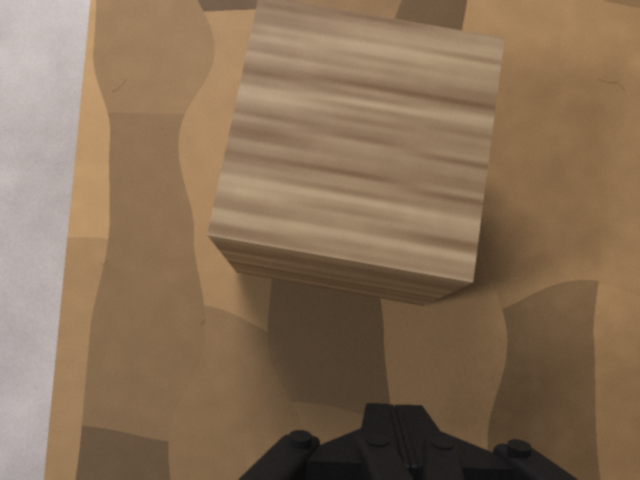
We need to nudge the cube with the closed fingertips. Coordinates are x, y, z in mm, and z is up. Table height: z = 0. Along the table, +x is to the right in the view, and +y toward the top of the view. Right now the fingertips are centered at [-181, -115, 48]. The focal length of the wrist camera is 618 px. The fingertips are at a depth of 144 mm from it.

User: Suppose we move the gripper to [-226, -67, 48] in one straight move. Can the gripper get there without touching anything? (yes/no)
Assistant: no

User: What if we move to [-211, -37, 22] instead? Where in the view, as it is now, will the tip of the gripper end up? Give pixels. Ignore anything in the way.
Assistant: [275, 152]

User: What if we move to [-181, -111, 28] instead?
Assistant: [381, 412]

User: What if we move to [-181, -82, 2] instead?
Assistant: [369, 309]

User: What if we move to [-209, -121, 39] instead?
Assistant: [274, 457]

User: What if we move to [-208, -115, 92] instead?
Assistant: [268, 471]
